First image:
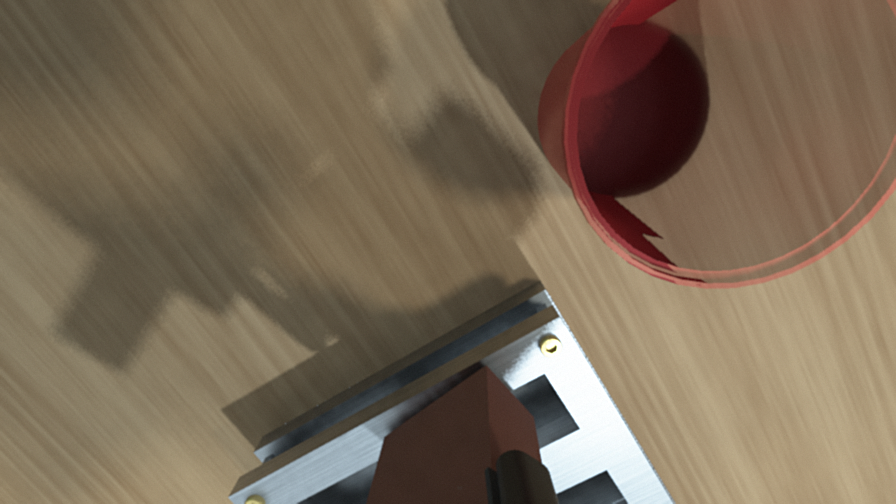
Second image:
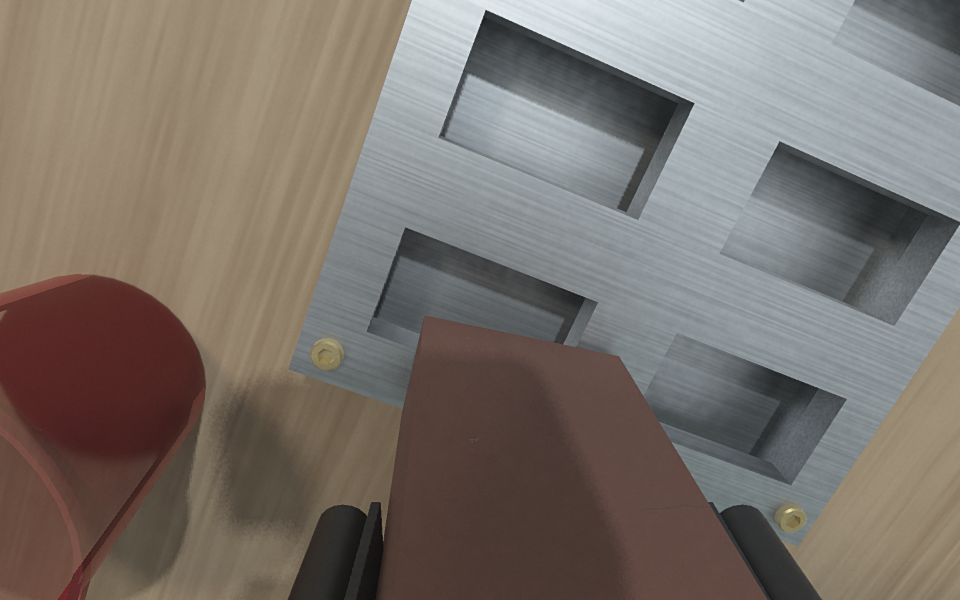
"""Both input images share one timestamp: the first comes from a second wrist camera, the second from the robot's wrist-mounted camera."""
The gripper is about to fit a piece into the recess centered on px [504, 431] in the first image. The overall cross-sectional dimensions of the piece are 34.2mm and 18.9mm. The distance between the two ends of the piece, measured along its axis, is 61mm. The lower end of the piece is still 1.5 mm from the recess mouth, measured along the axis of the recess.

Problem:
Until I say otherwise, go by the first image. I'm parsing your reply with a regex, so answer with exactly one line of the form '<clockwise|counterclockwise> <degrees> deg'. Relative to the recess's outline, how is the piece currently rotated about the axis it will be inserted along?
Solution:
counterclockwise 8 deg
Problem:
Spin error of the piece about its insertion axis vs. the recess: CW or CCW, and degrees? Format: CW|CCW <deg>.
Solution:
CCW 8
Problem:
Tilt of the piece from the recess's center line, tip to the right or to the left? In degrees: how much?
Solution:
3° right
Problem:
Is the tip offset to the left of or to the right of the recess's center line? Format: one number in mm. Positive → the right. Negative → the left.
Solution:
-11.9
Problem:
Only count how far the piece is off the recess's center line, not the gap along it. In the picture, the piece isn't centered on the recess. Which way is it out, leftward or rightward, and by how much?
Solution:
Leftward, 11.9 mm
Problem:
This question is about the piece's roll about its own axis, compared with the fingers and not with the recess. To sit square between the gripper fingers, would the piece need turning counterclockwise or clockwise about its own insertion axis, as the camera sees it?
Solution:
Counterclockwise
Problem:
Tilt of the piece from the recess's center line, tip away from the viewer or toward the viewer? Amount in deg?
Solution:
0°
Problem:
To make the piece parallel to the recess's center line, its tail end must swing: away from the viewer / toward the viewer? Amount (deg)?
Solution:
0°
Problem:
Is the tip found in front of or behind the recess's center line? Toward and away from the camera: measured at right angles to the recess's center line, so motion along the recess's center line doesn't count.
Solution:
In front
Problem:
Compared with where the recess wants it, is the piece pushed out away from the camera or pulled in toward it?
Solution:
Pulled in
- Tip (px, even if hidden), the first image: (457, 425)
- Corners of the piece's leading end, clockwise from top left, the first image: (388, 435), (485, 367), (529, 414), (431, 478)
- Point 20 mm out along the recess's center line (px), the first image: (514, 491)
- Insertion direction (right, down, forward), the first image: [0.01, -0.29, 0.96]
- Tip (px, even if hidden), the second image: (509, 382)
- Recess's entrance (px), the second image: (481, 317)
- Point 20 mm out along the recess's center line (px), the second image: (484, 364)
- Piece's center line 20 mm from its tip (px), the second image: (521, 448)
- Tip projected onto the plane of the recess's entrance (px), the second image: (508, 379)
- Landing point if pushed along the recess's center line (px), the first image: (457, 421)
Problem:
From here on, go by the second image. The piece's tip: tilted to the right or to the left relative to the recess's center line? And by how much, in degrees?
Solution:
1° left
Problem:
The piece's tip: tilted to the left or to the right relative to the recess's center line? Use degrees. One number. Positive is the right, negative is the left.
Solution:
-1
